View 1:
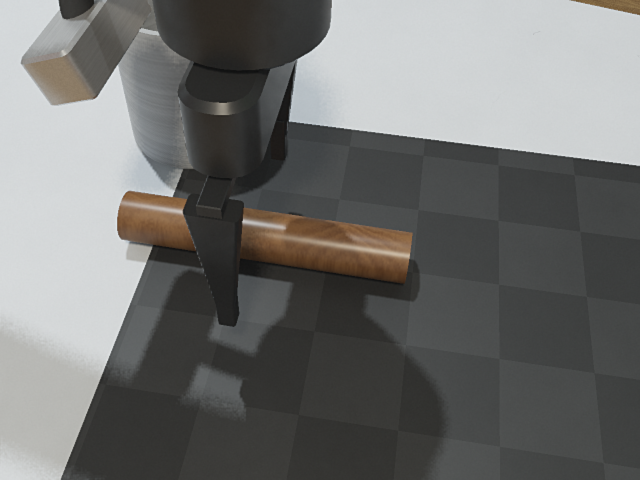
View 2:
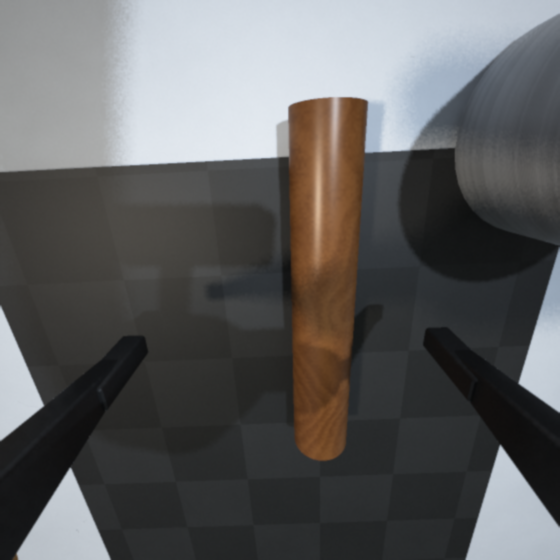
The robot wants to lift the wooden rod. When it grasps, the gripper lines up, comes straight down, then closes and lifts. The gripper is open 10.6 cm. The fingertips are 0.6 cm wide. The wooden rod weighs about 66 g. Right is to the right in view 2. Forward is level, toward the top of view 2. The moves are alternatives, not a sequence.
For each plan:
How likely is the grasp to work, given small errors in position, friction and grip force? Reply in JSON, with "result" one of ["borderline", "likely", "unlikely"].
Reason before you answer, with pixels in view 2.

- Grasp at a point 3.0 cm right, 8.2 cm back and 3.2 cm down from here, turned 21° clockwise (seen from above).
Open fingertips: (247, 408) and (415, 452)
Their height above the table: 1.0 cm
Way in: clear.
The fingers overlap it by 1.9 cm from their tips.
They meet a corner or a slope.
That's too steep for friction to hold.
Answer: {"result": "unlikely"}

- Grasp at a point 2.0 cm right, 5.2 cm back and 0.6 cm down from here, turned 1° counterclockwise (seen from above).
Open fingertips: (214, 432) and (440, 423)
Their height above the table: 3.6 cm
Way in: clear.
Between the pads: nothing. They close 0.6 cm short of it.
Answer: {"result": "unlikely"}
